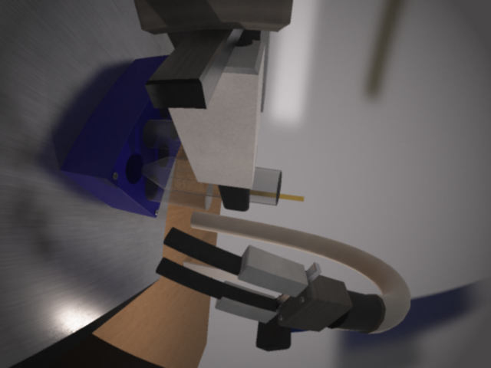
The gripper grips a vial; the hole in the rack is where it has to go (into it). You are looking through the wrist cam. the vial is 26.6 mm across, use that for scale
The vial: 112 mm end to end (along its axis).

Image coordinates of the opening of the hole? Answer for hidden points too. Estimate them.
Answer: (135, 168)
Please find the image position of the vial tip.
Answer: (143, 169)
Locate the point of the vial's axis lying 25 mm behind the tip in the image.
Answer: (168, 173)
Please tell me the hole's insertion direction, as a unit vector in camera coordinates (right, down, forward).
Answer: [-0.99, -0.13, 0.07]
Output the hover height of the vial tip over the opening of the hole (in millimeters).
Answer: 8.9
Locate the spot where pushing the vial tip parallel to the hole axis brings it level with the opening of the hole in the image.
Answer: (135, 168)
